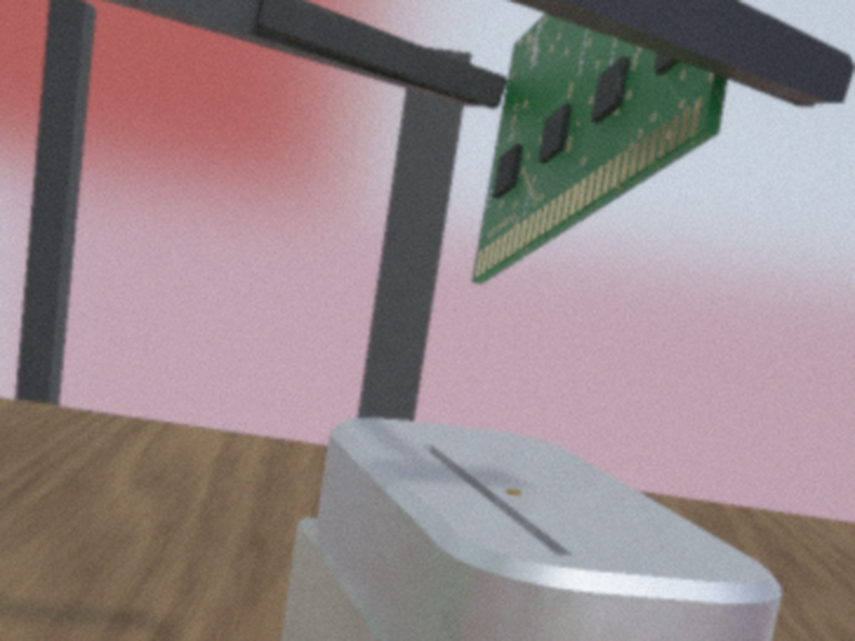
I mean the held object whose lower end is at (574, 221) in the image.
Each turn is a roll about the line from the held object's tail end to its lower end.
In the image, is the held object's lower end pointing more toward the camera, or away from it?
Toward
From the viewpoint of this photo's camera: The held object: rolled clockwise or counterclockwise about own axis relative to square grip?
Counterclockwise
